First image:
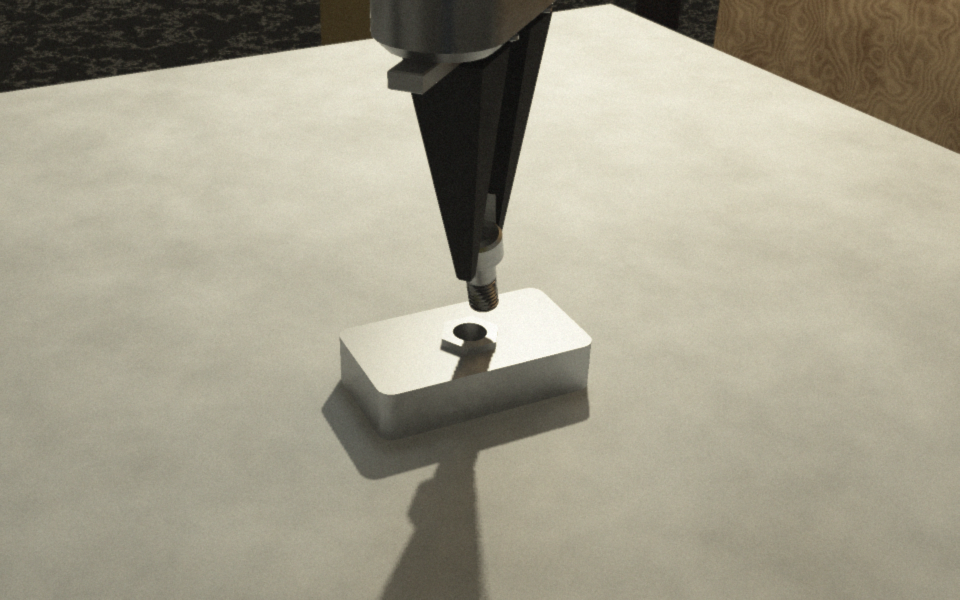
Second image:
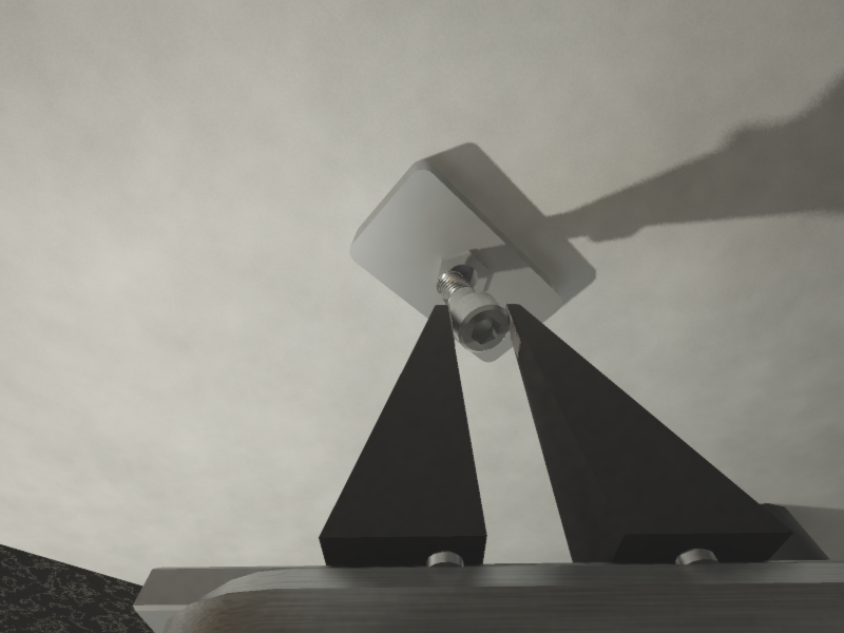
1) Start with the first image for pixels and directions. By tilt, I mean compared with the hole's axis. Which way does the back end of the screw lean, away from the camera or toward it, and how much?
Toward the camera, 14 degrees.
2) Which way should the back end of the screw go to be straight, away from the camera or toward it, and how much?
Away from the camera, 14 degrees.
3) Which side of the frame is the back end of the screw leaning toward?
Left
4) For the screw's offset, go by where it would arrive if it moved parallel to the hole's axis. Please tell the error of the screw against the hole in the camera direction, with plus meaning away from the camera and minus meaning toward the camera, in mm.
+4.6 mm
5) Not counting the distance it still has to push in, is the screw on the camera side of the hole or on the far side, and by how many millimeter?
On the far side, 4.6 mm.
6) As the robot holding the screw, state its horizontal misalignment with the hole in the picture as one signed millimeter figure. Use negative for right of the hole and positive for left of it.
-4.9 mm
